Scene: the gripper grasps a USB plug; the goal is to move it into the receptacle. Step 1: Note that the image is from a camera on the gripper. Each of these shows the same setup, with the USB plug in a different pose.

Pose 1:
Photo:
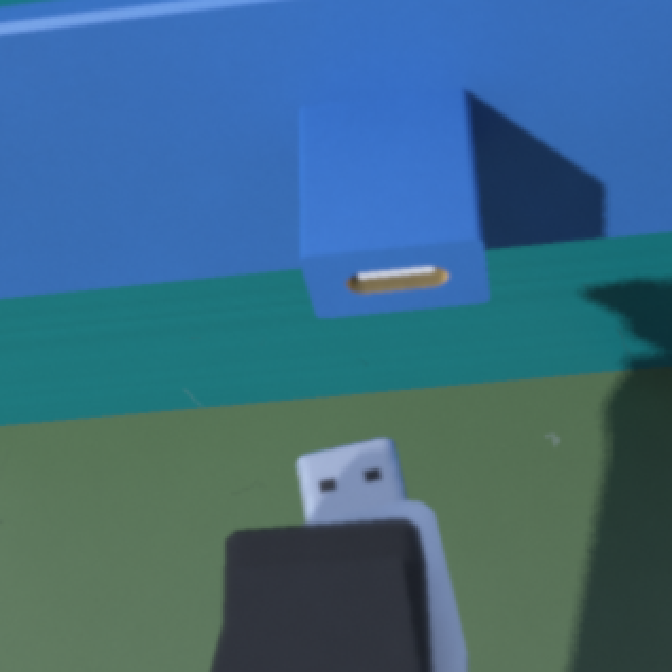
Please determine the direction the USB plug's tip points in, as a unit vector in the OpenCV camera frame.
[-0.16, -0.76, 0.64]

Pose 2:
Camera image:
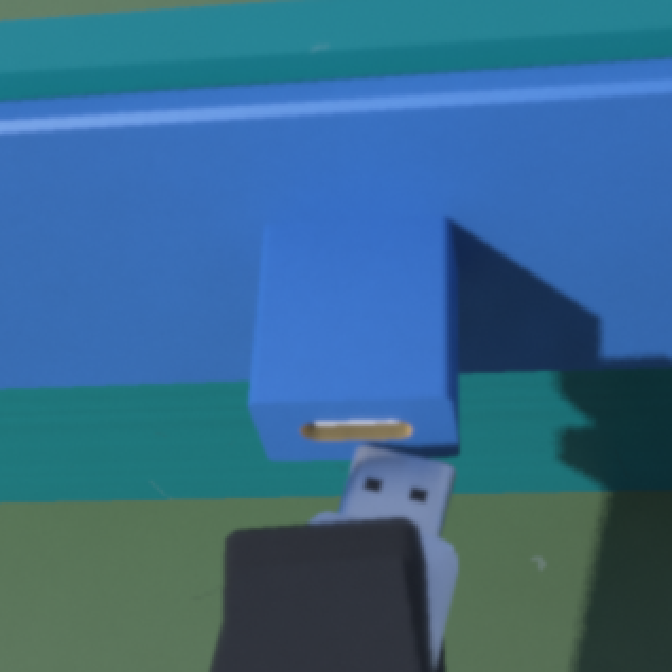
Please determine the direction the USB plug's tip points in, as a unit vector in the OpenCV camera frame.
[0.27, -0.79, 0.54]

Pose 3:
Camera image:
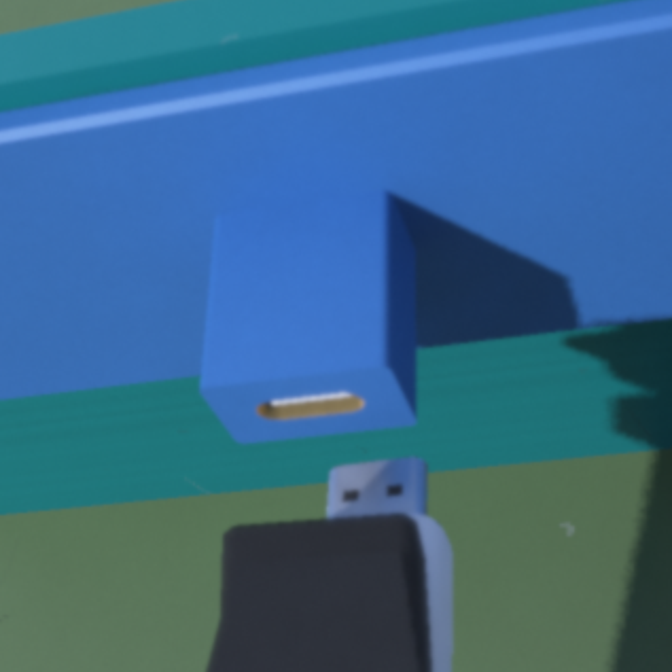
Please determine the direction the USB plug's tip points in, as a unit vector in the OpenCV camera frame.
[0.07, -0.68, 0.73]
